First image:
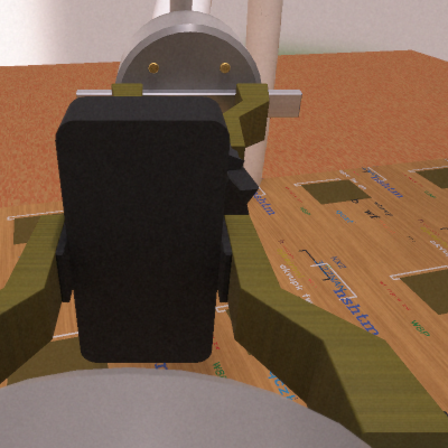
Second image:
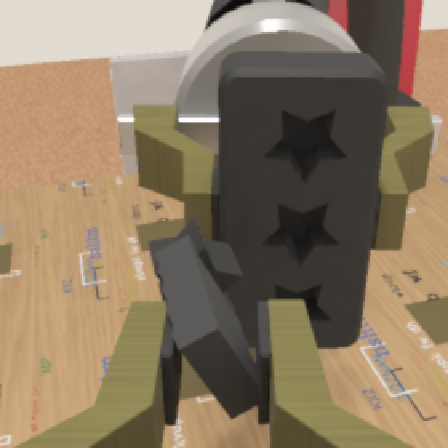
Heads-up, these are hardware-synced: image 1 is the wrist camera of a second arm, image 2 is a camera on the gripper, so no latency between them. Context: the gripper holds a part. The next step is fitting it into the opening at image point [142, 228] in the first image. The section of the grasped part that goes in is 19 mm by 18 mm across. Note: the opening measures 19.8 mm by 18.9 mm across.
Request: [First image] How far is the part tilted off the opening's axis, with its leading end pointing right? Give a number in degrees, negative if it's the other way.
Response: 12

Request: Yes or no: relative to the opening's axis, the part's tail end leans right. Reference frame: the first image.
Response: no

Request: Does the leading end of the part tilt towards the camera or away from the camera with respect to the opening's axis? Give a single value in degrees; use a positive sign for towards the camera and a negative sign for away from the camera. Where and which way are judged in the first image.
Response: -2

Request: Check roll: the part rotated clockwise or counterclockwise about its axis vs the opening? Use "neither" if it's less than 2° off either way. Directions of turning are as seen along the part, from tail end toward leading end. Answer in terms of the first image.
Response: counterclockwise
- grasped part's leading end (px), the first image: [231, 203]
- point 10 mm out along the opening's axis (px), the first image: [143, 208]
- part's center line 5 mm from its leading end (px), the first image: [226, 195]
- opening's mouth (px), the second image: [301, 233]
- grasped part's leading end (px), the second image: [187, 253]
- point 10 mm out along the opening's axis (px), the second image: [305, 254]
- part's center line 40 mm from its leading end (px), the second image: [221, 365]
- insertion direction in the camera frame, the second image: [-0.03, -0.48, 0.87]
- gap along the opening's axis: 10.9 mm
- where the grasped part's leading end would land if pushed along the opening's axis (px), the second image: [190, 230]
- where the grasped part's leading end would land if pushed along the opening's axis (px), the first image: [237, 225]

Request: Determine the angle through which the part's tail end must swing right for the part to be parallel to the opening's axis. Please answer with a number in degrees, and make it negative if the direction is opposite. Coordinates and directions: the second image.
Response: -13

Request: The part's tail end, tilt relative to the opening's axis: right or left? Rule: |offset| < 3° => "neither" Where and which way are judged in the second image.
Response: right
